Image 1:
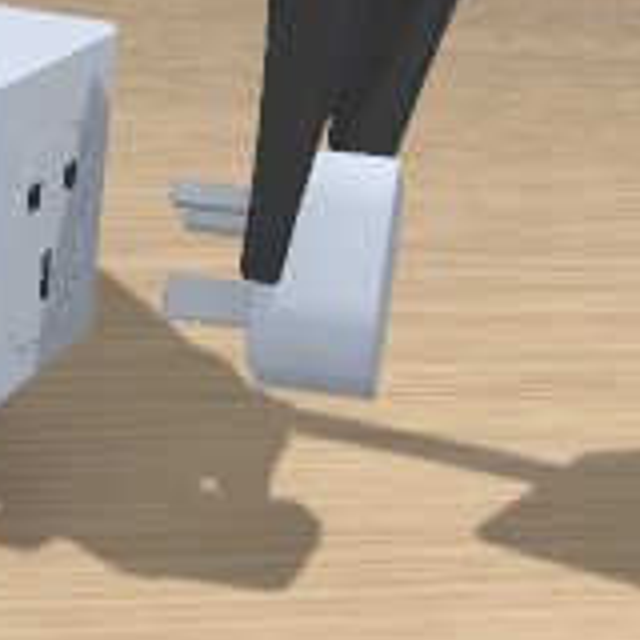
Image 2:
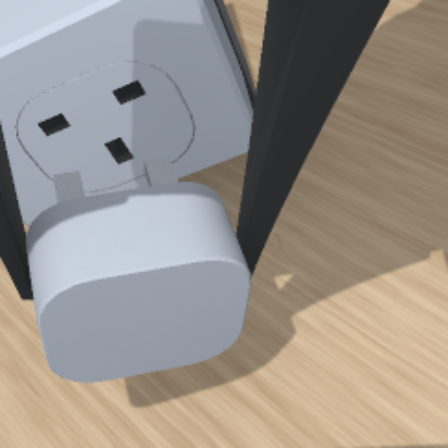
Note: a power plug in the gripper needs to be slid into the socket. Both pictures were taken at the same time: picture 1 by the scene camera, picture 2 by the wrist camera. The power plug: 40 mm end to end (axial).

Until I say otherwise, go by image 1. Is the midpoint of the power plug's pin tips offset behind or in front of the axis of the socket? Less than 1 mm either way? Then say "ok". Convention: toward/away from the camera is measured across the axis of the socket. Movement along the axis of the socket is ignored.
ok
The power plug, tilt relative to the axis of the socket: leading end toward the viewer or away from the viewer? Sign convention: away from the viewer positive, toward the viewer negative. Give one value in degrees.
-6
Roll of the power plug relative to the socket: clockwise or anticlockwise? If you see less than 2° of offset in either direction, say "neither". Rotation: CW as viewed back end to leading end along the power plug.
clockwise
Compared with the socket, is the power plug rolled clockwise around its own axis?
yes
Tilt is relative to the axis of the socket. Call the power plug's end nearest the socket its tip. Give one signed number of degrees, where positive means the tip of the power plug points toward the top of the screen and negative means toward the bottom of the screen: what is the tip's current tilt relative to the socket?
-2
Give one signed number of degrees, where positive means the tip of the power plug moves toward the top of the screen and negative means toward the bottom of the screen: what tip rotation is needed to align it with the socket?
2
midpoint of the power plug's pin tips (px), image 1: x=171, y=255
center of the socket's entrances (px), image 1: x=48, y=236
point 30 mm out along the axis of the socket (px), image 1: x=204, y=260
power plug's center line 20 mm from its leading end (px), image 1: x=278, y=268
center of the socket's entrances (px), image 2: x=107, y=133
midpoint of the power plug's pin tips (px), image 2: x=114, y=198
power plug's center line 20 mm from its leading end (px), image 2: x=129, y=258
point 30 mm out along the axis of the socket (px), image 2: x=116, y=217
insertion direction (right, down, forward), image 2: [-0.11, -0.83, 0.54]
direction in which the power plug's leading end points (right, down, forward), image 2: [-0.22, -0.79, 0.57]
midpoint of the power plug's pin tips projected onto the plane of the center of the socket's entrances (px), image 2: x=107, y=133
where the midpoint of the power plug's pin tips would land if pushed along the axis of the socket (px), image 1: x=48, y=235
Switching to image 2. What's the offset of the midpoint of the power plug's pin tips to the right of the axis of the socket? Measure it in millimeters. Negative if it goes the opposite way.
0.0
